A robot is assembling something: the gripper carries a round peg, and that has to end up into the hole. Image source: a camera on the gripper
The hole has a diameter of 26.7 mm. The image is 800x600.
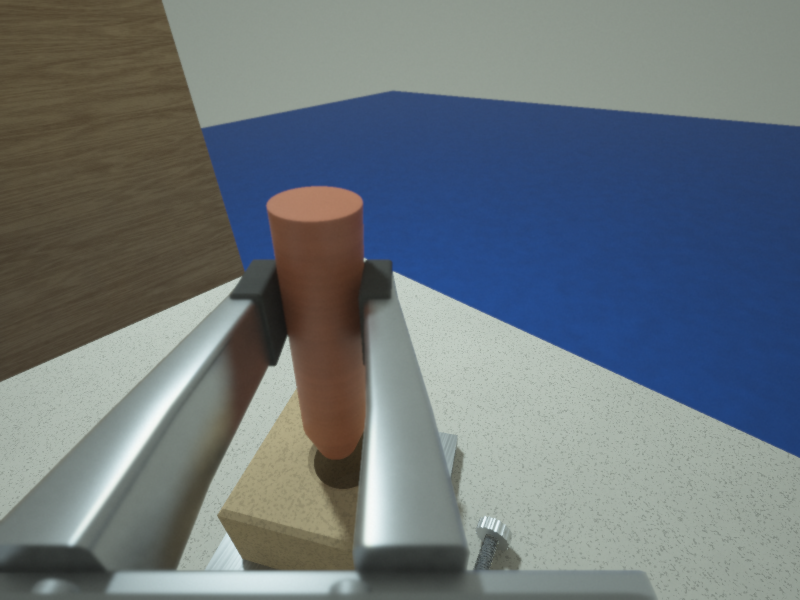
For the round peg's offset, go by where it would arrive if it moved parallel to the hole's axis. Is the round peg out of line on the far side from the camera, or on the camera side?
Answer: On the far side from the camera, 4.3 mm.

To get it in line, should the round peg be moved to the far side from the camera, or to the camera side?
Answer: To the camera side, 4.3 mm.

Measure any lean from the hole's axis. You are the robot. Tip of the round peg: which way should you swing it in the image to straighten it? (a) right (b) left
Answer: a

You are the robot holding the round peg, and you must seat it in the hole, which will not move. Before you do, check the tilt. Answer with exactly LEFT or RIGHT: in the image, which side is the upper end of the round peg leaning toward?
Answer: RIGHT

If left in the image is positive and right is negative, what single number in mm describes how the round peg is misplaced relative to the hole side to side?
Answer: +2.6 mm

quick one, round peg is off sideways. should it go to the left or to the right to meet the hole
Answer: to the right

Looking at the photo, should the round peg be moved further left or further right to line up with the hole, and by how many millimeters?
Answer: Further right, 2.6 mm
